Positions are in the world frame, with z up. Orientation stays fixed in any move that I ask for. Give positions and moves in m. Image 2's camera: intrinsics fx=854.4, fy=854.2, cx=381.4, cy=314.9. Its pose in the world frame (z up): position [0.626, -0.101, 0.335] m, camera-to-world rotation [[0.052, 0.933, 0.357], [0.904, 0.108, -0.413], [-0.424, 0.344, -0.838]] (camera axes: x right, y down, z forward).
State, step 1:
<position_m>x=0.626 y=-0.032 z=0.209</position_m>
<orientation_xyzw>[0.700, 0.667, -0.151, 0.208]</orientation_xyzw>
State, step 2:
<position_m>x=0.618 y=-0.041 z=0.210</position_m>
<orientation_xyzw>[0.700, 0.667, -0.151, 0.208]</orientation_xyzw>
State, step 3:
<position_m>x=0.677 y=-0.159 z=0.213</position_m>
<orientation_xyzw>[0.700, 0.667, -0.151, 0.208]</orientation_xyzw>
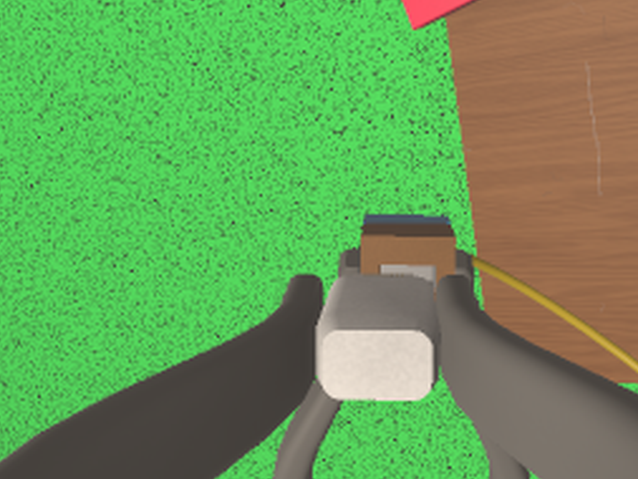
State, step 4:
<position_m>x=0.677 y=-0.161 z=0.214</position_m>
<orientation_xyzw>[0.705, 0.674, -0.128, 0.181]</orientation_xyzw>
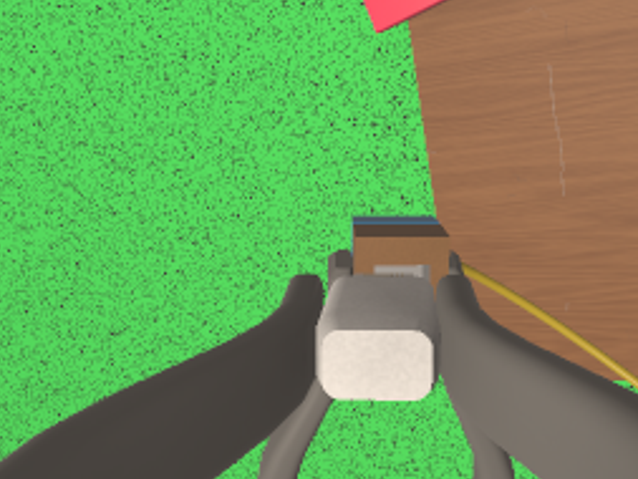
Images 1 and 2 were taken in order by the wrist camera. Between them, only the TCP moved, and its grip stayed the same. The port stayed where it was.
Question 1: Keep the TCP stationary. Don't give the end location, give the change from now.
x=0.000 y=0.000 z=0.000
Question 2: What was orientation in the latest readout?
[0.705, 0.674, -0.128, 0.181]
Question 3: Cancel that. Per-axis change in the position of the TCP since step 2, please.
x=0.059 y=-0.120 z=0.004
